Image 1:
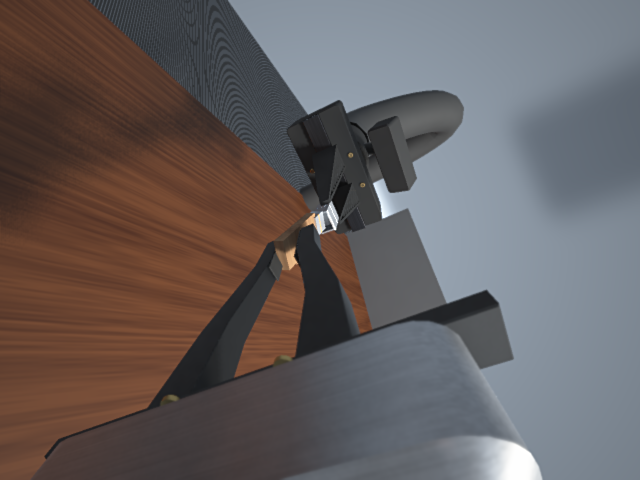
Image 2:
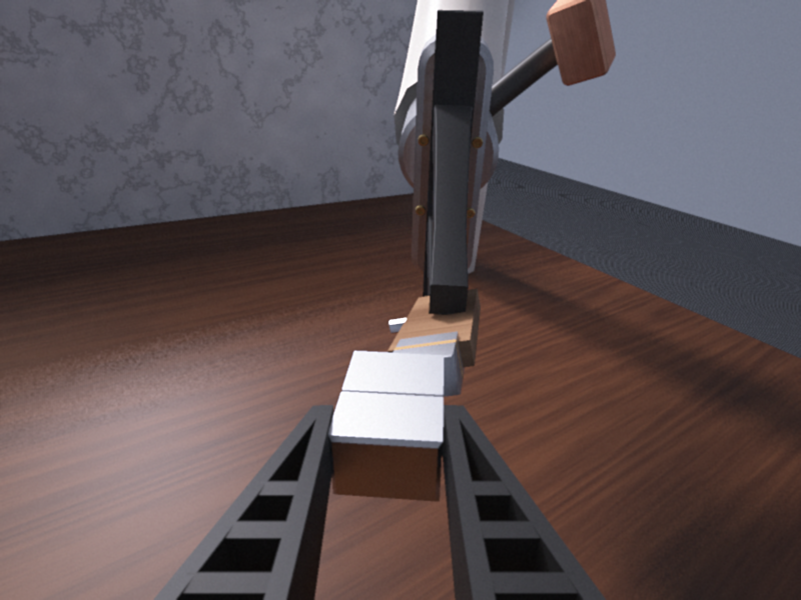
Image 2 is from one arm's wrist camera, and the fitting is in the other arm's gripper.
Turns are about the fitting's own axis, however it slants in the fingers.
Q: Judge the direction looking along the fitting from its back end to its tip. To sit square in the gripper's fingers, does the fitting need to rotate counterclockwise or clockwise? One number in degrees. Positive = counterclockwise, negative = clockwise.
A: 17
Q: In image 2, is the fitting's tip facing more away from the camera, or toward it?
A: Toward
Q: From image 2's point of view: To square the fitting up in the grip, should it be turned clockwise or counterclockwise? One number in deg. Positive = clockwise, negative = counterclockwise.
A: 17
